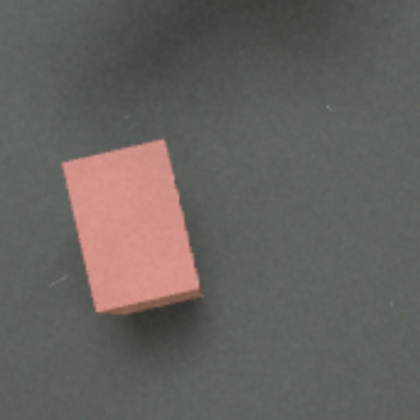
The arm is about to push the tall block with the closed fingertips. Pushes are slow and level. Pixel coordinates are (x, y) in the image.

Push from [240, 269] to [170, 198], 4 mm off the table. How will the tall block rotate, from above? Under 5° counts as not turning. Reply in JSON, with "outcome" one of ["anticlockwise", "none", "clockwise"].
{"outcome": "anticlockwise"}
